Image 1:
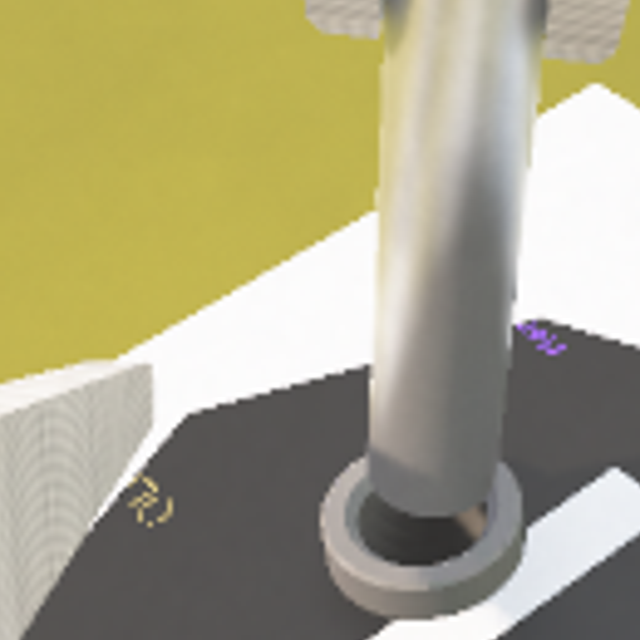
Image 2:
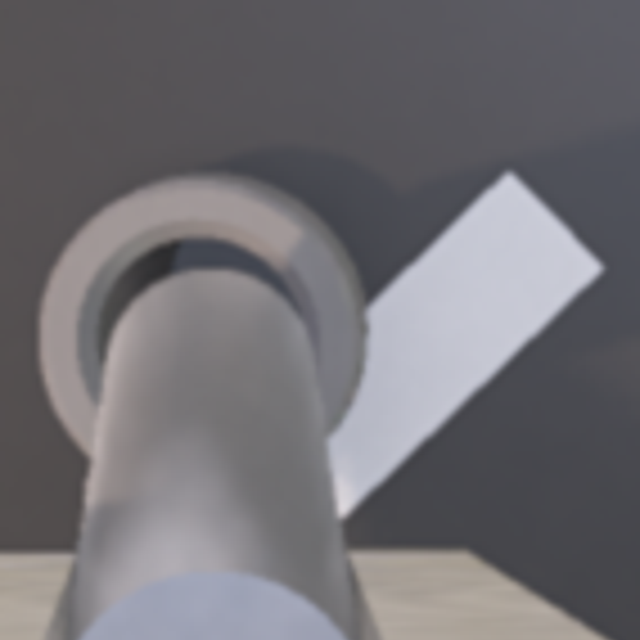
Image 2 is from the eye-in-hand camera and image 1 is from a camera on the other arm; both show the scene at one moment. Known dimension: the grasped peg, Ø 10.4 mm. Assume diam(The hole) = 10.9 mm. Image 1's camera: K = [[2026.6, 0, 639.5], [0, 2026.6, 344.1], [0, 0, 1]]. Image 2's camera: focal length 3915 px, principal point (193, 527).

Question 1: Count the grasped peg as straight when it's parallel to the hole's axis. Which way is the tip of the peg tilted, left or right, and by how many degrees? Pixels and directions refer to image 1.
Left, 8 degrees
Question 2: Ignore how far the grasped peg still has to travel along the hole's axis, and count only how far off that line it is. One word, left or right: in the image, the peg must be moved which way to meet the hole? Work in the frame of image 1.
left
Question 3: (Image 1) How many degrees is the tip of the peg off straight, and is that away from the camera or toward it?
4°, away from the camera
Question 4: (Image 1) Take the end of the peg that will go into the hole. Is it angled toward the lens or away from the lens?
Away from the lens
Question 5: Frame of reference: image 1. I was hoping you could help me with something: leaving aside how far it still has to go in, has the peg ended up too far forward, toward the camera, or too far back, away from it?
forward
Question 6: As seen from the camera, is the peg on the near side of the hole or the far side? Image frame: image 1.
near
